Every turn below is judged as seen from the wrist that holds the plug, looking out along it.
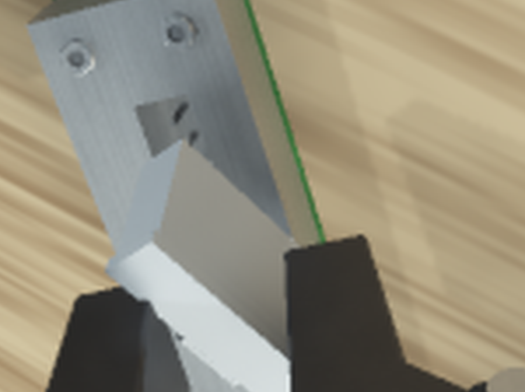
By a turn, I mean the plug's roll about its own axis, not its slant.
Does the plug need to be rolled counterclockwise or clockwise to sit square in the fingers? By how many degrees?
28° clockwise

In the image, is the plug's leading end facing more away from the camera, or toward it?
Away
